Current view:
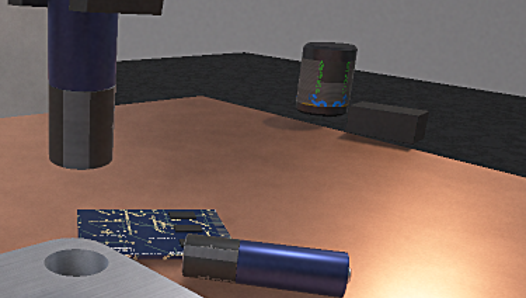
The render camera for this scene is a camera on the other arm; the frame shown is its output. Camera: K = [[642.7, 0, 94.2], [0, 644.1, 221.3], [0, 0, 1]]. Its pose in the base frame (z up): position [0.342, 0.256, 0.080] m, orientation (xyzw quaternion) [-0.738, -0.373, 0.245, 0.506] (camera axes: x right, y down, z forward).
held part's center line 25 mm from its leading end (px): (82, 44)

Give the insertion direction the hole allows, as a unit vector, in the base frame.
[0.00, 0.00, -1.00]
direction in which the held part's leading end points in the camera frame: [-0.02, 0.89, 0.45]
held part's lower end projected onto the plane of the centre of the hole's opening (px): (79, 262)
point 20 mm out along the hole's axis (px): (76, 182)

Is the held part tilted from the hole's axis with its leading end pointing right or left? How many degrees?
0°

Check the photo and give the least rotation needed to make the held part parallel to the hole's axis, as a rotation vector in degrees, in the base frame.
[-3, -4, 0]

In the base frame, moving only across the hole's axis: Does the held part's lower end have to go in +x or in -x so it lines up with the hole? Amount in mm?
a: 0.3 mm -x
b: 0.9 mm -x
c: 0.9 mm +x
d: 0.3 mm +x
b
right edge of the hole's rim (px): (108, 262)
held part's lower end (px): (80, 159)
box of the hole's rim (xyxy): [44, 249, 108, 276]
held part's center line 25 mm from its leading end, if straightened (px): (81, 43)
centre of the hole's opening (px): (76, 262)

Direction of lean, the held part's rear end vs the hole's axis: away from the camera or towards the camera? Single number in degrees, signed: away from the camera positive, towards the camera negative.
-5

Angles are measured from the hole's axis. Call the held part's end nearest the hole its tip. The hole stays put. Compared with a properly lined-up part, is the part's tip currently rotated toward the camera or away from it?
The tip is rotated 5° away from the camera.
